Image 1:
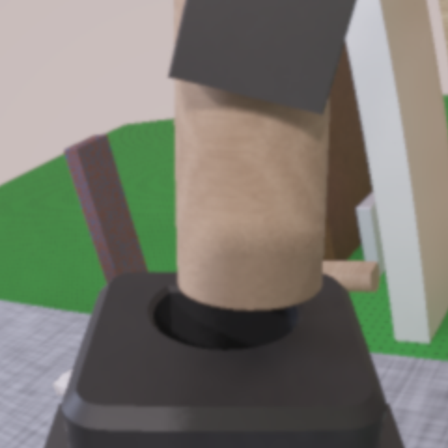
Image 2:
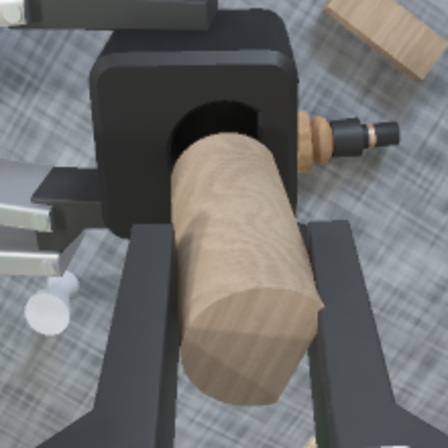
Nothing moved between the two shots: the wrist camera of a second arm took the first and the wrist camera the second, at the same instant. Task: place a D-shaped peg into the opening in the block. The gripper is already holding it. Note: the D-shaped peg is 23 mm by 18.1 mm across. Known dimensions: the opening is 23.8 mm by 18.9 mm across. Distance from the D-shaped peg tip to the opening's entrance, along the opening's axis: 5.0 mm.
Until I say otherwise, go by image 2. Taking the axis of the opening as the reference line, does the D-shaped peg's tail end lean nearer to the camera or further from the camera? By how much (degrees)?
0 deg

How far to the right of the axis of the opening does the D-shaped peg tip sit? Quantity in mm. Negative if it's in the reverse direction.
0.1

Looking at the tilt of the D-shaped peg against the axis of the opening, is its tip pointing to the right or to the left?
Left

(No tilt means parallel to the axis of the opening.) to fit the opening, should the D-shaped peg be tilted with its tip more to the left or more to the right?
right

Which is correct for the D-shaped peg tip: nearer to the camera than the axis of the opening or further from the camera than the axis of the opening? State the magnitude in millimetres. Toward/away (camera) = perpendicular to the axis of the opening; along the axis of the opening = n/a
3.9 mm further

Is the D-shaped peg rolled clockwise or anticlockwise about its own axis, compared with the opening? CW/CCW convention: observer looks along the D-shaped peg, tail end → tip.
Clockwise
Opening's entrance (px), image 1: (225,307)
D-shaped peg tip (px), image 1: (250,280)
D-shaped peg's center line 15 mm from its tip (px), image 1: (251,188)
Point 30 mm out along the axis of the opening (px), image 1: (225,127)
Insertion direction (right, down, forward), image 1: [0.00, 0.91, 0.42]
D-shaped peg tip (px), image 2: (226,183)
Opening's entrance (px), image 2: (226,156)
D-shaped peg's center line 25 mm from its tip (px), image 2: (239,248)
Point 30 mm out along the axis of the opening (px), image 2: (224,229)
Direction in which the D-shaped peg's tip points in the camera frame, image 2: [-0.12, -0.32, 0.94]
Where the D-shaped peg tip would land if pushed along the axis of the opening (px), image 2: (226,172)
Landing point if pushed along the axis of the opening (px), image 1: (249,307)
